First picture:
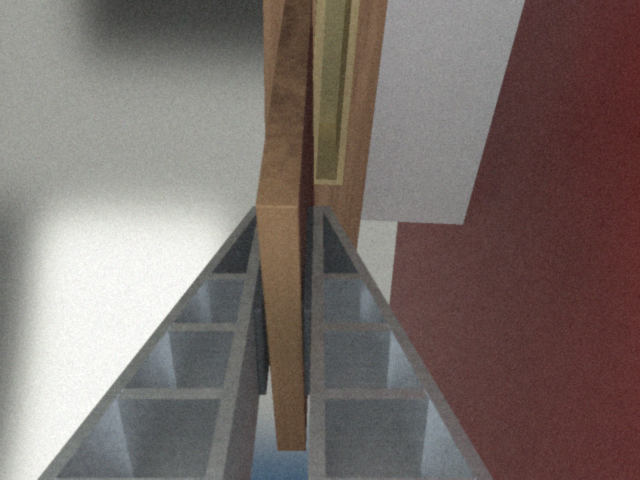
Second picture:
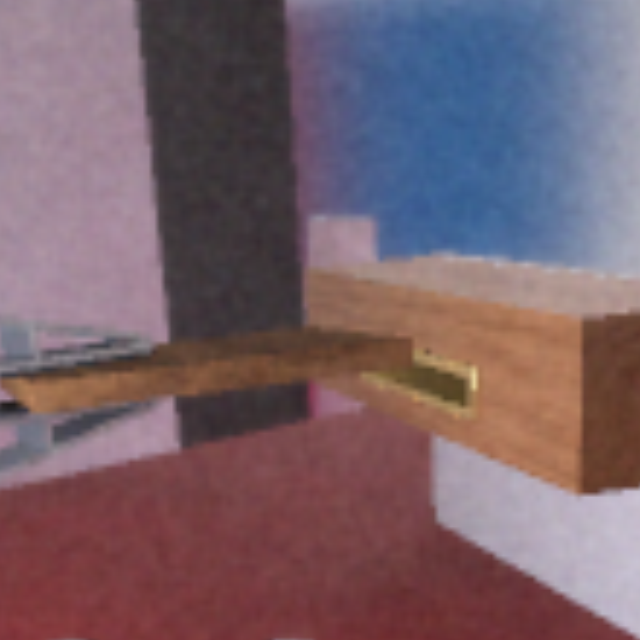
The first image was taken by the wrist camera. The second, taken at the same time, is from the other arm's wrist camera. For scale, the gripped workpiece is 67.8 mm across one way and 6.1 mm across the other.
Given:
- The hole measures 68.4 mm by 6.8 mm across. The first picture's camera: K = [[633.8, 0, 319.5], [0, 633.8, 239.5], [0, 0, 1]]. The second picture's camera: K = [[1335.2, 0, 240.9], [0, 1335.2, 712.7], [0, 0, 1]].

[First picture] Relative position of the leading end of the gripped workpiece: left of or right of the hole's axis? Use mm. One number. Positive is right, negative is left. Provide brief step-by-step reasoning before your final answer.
Leading end at [302, 111], hole at [332, 86]
Gap along the axis ≈ 12.8 mm
Pushed straight in, it lands at [303, 87]
Its miss has a component of 29.0 px left
Scale that way ≈ 3.46 px/mm
Offset = 29.0 / 3.46 = 8.4 mm
=> -8.4

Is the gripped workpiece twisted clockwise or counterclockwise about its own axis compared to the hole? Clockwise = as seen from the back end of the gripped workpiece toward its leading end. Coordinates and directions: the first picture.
counterclockwise

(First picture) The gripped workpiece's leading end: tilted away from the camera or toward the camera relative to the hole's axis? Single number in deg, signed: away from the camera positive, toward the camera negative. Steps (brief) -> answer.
Leading end at [302, 111]
50 mm back along its center line: [294, 232]
If it were straight, that would be at [295, 236]
The difference has a component of 4.0 px toward the camera
At about 3.36 px/mm, that's 4.0 / 3.36 = 1.2 mm
Its back end leans asin(1.2 / 50) = 1° that way, so its leading end points away from the camera
=> 1

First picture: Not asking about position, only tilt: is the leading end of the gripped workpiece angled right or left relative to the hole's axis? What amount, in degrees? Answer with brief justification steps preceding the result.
Leading end at [302, 111]
50 mm back along its center line: [294, 232]
If it were straight, that would be at [295, 236]
The difference has a component of 1.0 px left
At about 4.61 px/mm, that's 1.0 / 4.61 = 0.2 mm
Its back end leans asin(0.2 / 50) = 0° that way
=> 0°
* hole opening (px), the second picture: [411, 374]
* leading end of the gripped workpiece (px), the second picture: [358, 344]
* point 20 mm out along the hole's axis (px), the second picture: [332, 384]
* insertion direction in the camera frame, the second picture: [0.96, -0.17, 0.21]
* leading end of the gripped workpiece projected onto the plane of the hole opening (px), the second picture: [409, 338]
